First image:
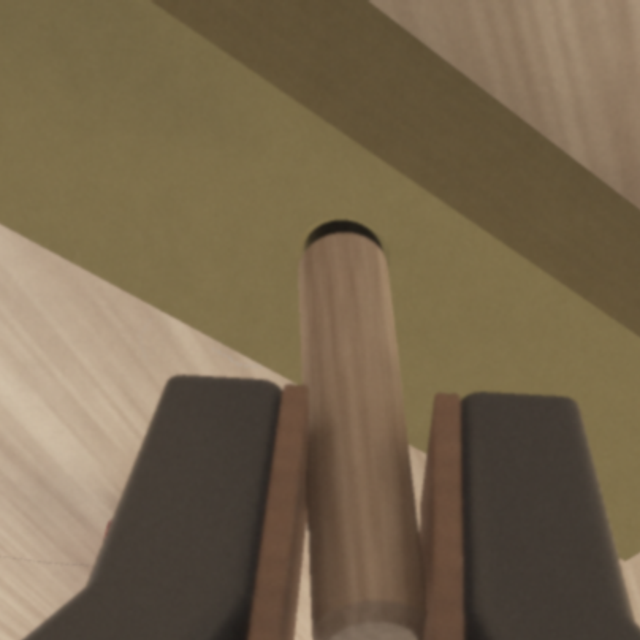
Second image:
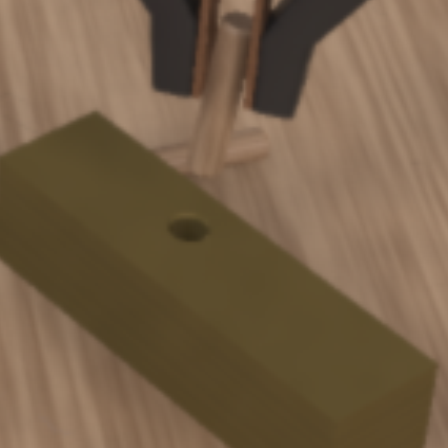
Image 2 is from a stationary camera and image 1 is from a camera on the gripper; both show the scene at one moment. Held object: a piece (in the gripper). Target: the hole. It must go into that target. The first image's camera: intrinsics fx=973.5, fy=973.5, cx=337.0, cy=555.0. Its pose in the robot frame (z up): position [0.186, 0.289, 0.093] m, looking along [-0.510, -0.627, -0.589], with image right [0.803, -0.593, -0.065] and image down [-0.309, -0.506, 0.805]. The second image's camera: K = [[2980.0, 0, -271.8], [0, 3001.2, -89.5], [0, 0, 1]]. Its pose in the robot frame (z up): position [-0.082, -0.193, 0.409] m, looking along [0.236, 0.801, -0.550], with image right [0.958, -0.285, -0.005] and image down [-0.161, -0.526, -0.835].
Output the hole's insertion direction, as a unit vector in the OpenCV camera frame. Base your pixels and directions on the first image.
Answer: [0.06, -0.81, 0.59]
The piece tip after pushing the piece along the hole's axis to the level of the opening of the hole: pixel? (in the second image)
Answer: (199, 207)
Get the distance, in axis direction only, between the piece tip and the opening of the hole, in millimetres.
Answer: 10.3 mm
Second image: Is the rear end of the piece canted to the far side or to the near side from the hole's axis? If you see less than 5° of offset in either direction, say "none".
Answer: none
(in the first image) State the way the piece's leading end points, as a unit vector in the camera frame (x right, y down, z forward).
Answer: [-0.05, -0.81, 0.59]
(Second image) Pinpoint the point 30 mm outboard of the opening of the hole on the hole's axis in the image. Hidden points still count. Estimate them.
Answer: (201, 111)
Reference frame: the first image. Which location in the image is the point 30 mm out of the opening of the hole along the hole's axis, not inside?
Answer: (320, 488)
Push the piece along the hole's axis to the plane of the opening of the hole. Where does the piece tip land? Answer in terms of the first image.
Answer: (348, 195)
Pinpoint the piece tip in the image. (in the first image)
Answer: (342, 264)
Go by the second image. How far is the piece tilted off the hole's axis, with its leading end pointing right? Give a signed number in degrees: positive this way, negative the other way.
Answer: -6
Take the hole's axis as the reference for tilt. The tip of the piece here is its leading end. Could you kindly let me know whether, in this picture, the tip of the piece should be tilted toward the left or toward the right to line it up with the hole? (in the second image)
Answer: The tip should be tilted toward the right.
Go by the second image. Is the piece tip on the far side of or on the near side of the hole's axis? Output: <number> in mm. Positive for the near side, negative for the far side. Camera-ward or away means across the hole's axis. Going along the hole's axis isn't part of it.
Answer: -6.9
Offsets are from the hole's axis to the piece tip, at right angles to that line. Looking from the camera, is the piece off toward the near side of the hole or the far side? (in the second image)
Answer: Far side
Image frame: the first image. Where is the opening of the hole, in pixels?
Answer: (342, 258)
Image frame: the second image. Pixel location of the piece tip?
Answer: (203, 168)
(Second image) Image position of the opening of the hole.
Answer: (189, 227)
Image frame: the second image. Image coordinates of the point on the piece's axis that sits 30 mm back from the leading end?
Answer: (231, 55)
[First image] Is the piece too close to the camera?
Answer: Yes.
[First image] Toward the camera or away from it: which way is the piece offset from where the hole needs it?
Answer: Toward
